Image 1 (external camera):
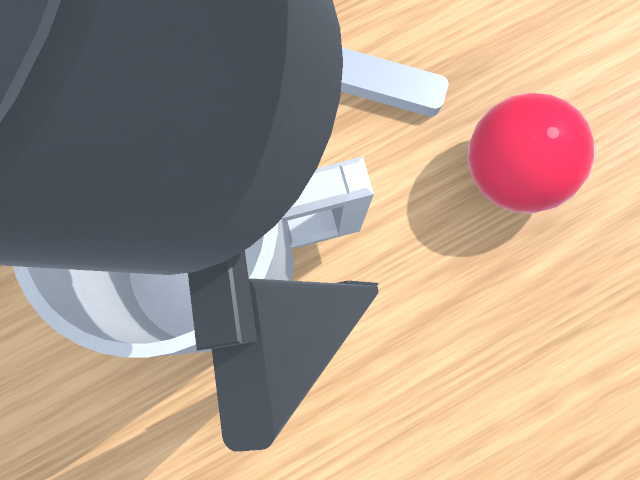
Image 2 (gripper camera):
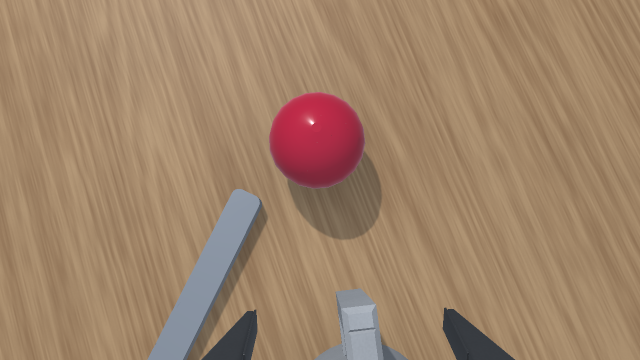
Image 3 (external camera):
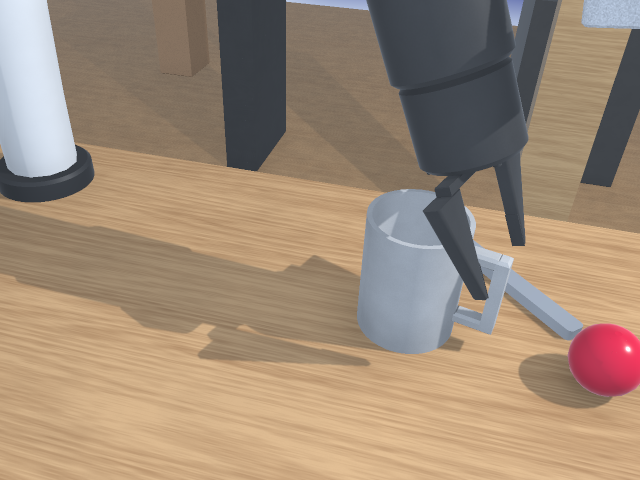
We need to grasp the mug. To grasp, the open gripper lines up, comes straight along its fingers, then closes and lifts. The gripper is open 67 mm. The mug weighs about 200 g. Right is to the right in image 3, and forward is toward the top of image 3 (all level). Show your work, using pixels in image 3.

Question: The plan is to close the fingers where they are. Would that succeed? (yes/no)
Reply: Open fingertips: [482, 297] and [518, 246]
Their height above the table: 68 mm
Way in: clear.
The fingers overlap it by 15 mm from their tips.
Width at the pads: 13 mm
Once gripped, the pads press on it head-on.
Weight: about 200 g
Center of mass: [419, 280]
The pads can hold that.
Answer: yes
